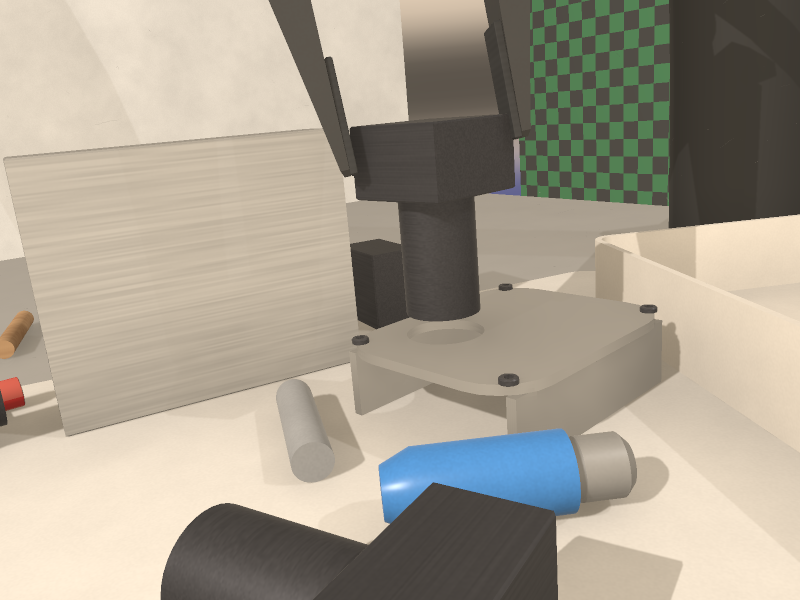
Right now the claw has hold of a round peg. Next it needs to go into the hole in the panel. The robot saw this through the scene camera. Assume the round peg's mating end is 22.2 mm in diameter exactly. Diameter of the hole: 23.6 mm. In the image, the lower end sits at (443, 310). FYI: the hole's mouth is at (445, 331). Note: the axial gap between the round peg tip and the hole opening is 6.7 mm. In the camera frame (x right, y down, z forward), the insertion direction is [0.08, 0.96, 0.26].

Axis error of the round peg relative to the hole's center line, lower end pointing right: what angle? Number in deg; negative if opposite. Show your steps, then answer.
Lower end at (443, 310)
50 mm back along its center line: (431, 141)
If it were straight, that would be at (432, 141)
The difference has a component of 0.2 px left
At about 3.54 px/mm, that's 0.2 / 3.54 = 0.1 mm
Its back end leans asin(0.1 / 50) = 0° that way
Answer: 0
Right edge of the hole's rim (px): (484, 329)
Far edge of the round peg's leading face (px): (442, 300)
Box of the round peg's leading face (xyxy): [407, 300, 480, 321]
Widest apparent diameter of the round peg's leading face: 73 px
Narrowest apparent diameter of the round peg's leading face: 21 px
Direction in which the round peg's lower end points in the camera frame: [0.08, 0.96, 0.26]
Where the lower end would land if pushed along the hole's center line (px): (444, 331)
